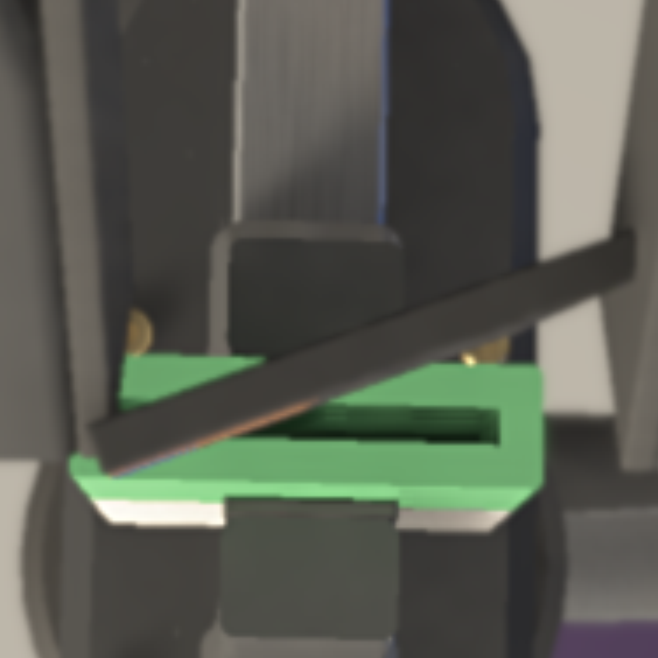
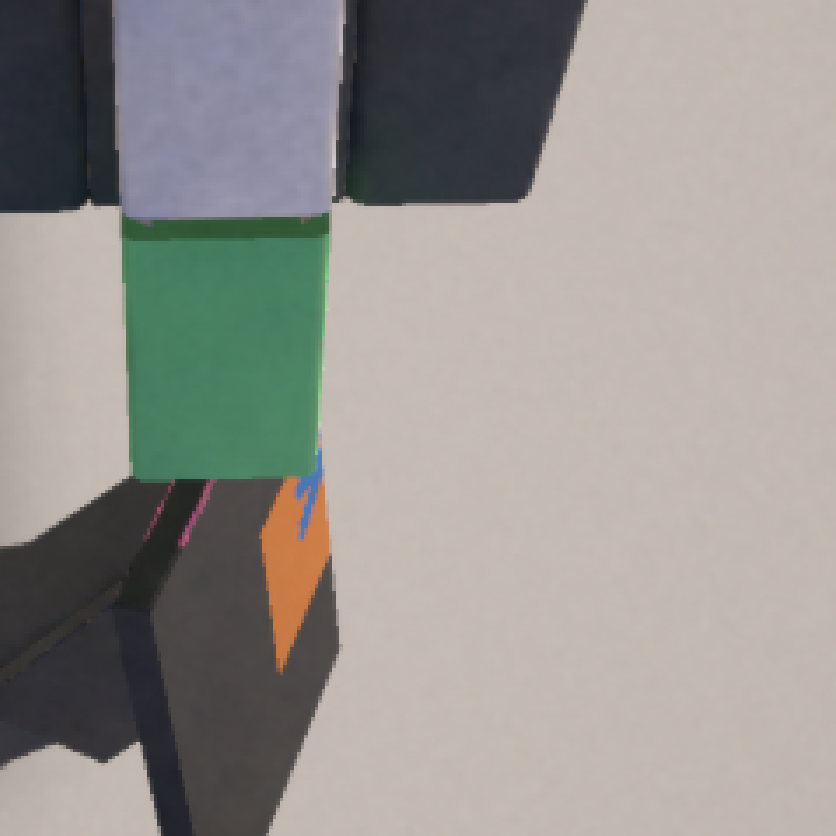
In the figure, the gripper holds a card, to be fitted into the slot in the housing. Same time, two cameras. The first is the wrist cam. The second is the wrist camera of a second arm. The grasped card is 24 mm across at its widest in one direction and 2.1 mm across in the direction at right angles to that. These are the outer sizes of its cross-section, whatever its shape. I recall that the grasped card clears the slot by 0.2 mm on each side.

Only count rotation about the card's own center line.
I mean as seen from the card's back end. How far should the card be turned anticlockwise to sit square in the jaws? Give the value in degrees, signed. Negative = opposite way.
-21.4
